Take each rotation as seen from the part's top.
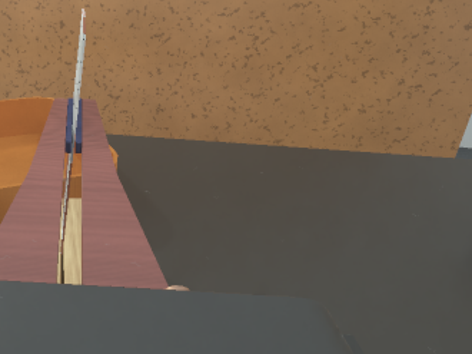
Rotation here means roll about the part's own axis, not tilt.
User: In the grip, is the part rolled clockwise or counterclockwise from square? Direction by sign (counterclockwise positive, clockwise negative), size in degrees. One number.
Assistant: 0
